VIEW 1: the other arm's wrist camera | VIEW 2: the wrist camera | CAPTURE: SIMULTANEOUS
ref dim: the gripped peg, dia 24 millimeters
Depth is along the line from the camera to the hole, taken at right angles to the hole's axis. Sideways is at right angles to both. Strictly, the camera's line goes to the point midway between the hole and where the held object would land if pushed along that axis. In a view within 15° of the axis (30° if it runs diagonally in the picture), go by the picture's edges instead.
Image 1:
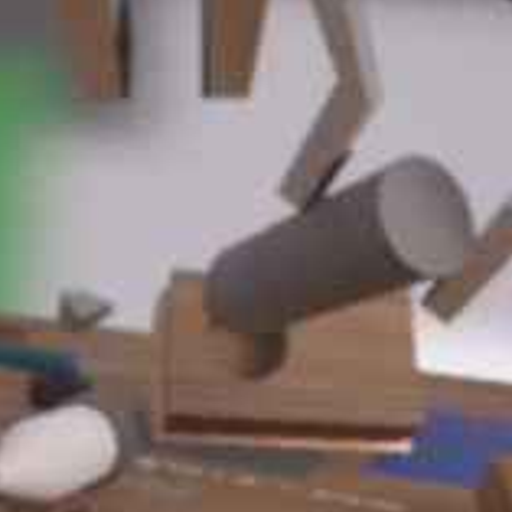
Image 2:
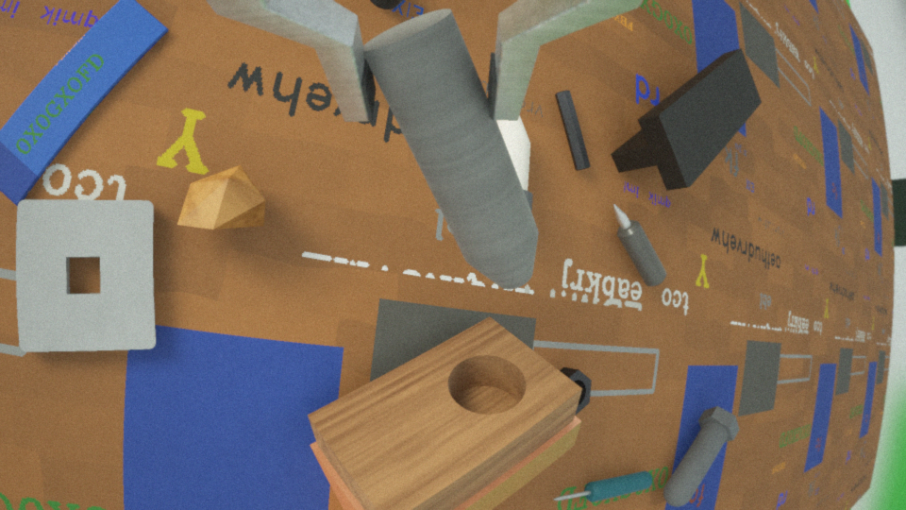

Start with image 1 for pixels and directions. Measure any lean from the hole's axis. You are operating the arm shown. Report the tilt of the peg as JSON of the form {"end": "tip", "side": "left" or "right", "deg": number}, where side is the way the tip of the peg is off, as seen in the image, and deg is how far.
{"end": "tip", "side": "left", "deg": 22}

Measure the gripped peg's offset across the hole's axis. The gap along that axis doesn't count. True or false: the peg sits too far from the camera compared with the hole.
False

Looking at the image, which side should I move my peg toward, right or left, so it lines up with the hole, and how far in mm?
Right, 11.3 mm

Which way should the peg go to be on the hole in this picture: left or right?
right

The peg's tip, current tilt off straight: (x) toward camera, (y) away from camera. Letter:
y

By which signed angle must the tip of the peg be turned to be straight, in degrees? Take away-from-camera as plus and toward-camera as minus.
-5°
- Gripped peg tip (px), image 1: (221, 300)
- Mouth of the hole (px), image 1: (246, 340)
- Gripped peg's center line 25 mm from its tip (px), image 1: (269, 280)
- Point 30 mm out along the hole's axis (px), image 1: (268, 297)
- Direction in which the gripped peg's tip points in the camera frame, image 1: [-0.45, 0.17, 0.88]
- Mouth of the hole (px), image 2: (487, 383)
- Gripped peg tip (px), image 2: (514, 275)
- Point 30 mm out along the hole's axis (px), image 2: (491, 319)
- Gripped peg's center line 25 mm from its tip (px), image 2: (488, 214)
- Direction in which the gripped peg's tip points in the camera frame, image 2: [0.37, 0.74, 0.56]
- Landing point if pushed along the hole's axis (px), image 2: (507, 355)
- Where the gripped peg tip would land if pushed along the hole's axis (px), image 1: (200, 353)
